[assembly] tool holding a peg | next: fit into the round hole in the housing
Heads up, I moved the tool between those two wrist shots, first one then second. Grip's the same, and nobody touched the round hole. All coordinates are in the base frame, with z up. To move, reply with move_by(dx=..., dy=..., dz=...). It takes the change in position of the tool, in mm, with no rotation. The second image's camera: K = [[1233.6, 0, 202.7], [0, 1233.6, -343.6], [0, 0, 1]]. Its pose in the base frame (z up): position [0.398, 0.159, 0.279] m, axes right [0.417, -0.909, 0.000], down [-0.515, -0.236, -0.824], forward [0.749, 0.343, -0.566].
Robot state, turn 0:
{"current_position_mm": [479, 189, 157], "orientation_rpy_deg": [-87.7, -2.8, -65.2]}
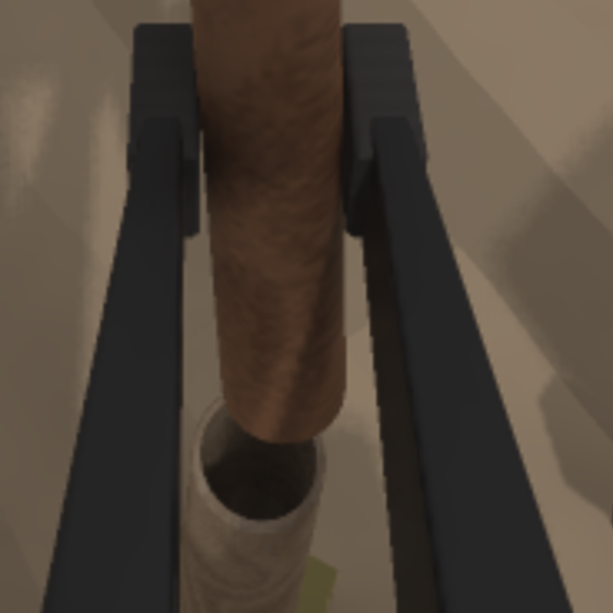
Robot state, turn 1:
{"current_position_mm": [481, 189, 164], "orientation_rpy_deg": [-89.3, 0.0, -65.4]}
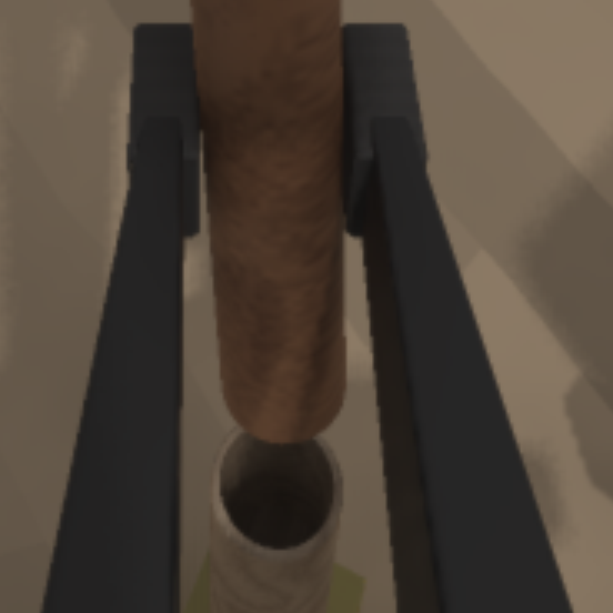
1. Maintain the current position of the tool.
move_by(dx=0, dy=0, dz=0)

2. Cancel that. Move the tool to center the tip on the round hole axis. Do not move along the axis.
move_by(dx=0, dy=0, dz=0)
